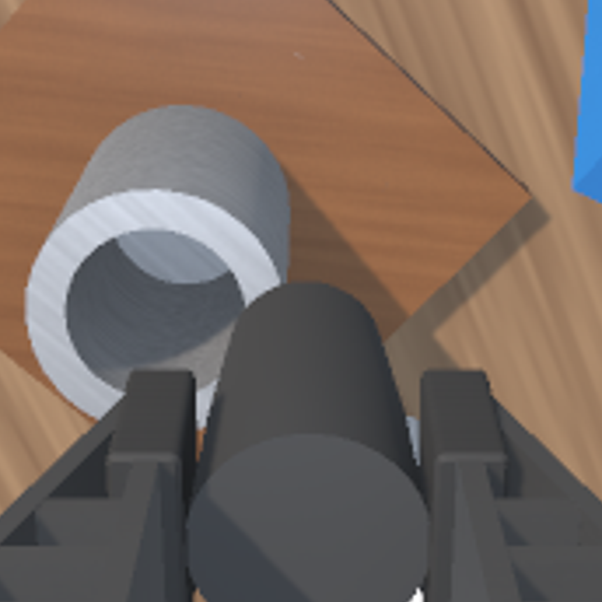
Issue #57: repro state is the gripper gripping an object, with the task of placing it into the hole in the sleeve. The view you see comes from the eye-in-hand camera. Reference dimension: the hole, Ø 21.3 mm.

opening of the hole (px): [155, 316]
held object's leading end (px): [305, 353]
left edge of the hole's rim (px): [65, 303]
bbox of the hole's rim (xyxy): [65, 229, 246, 399]
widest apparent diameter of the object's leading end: 153 px
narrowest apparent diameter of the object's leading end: 140 px
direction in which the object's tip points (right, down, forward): [-0.01, -0.42, 0.91]
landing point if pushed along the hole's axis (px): [305, 332]
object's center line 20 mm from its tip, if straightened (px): [305, 425]

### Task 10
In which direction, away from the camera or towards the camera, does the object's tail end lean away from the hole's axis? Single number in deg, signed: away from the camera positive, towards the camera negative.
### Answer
+1
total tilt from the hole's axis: 1°
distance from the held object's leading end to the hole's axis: 18 mm
